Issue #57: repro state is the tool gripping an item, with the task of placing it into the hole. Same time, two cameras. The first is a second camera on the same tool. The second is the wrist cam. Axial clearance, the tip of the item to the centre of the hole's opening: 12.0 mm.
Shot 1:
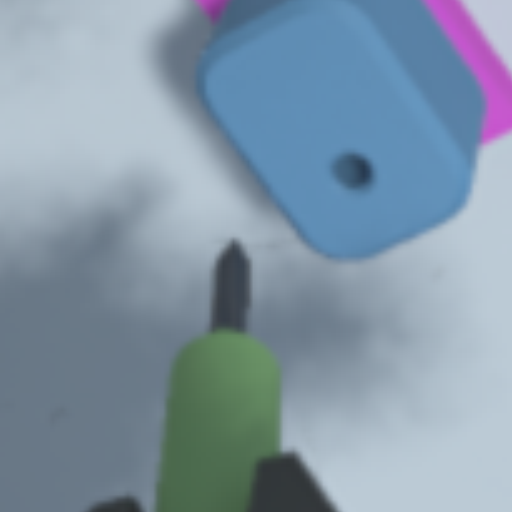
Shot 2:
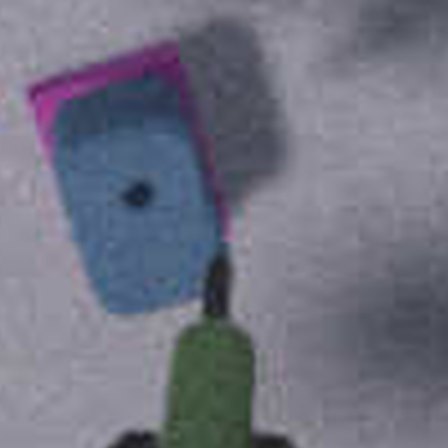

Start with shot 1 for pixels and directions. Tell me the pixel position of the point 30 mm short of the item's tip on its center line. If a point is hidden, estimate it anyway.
x=222, y=434
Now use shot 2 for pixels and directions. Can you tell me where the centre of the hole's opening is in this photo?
x=140, y=196
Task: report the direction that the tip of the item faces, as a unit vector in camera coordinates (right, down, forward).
[0.04, -0.38, 0.93]
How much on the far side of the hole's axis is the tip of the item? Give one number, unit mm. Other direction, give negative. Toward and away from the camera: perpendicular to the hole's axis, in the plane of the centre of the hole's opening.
4
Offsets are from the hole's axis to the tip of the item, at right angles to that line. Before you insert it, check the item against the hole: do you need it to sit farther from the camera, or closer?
Closer
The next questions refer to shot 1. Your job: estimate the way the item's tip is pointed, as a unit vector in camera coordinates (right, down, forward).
[0.04, -0.38, 0.93]
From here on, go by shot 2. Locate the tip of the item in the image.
x=220, y=250
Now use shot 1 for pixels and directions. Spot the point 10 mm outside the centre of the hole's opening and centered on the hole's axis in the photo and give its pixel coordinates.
x=334, y=230
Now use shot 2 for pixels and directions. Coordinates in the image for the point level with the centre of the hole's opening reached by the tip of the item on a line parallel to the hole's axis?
x=206, y=206
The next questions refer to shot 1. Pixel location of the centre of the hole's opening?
x=350, y=174
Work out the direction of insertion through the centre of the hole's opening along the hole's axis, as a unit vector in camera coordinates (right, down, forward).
[0.21, -0.43, 0.88]
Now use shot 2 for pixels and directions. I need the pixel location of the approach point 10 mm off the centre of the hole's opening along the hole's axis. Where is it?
x=148, y=232
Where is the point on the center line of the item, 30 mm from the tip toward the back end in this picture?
x=210, y=394
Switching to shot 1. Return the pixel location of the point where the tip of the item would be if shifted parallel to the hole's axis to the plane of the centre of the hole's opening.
x=260, y=173
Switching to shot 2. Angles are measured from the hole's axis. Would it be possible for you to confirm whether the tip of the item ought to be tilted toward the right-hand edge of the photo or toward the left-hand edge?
It ought to be tilted toward the left-hand edge.
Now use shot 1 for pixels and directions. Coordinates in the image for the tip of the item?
x=234, y=240
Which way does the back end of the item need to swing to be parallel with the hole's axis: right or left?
Left
